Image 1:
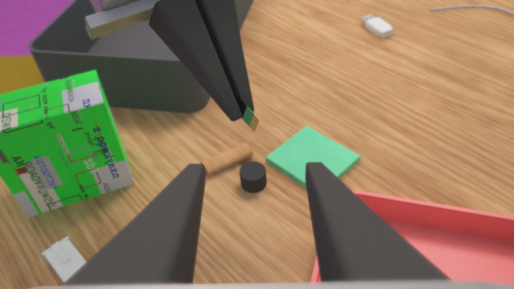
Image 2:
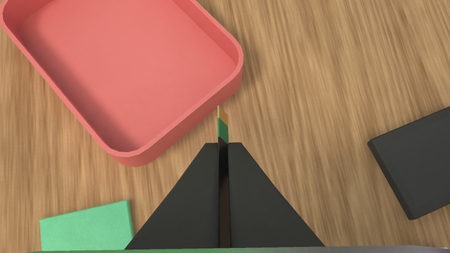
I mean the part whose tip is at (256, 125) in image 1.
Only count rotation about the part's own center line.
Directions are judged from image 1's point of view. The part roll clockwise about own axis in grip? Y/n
yes
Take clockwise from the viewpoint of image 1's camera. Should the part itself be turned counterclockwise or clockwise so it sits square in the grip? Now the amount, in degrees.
counterclockwise, 22°
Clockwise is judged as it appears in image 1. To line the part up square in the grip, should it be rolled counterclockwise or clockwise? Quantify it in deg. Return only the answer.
counterclockwise, 22°
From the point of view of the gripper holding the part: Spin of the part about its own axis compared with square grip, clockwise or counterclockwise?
counterclockwise
